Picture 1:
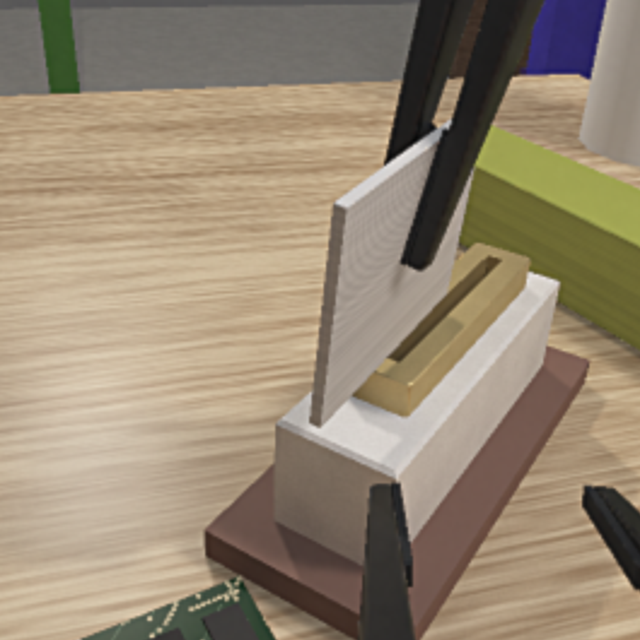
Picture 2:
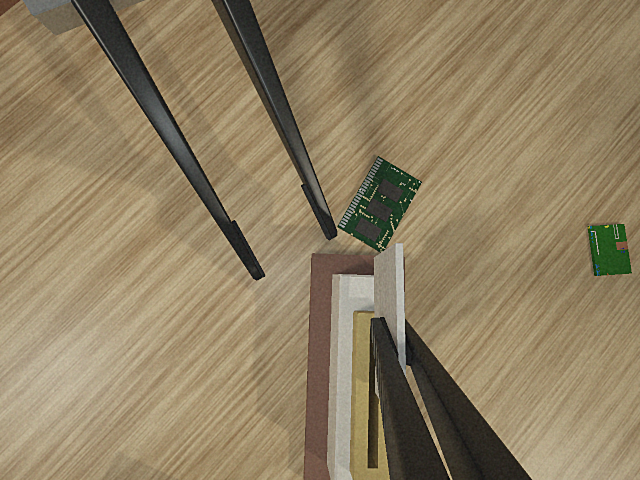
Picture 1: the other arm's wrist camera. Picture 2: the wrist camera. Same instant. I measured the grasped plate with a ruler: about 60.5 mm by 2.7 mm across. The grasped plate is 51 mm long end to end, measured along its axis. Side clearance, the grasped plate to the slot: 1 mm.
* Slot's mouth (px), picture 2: [373, 395]
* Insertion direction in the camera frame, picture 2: [-0.08, 0.11, 0.99]
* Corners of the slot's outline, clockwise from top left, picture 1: [381, 355], [487, 255], [503, 259], [399, 362]
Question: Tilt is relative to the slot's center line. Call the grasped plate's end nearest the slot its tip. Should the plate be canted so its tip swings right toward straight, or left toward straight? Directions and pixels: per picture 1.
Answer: Right
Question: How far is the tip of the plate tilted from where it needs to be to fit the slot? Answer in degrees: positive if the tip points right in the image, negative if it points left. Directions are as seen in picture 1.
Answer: -4°
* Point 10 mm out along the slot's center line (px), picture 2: [379, 403]
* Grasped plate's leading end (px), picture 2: [377, 323]
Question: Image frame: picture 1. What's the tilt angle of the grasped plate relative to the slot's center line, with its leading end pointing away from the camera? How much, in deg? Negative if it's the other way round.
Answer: 4
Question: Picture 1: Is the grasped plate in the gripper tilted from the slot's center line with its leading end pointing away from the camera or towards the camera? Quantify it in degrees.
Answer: Away, 4°
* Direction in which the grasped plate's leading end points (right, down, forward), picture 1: [-0.10, 0.81, 0.59]
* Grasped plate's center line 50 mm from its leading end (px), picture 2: [400, 333]
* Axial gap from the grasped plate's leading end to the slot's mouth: 2.9 mm
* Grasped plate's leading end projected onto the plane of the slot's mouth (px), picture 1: [384, 362]
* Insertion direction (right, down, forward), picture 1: [-0.05, 0.85, 0.52]
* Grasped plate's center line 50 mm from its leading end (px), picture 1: [420, 151]
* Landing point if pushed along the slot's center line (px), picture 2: [375, 322]
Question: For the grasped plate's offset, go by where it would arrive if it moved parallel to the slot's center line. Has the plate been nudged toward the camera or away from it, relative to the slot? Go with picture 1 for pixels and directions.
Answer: Toward it
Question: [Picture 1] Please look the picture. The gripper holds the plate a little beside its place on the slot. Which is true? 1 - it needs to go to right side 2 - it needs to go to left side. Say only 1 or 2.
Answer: 1
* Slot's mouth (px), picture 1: [448, 302]
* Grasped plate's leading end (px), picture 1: [385, 351]
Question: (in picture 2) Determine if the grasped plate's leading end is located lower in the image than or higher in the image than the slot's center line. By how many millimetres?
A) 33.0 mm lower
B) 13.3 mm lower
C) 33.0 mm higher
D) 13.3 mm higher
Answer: C
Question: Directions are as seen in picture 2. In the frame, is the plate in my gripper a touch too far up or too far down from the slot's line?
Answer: up
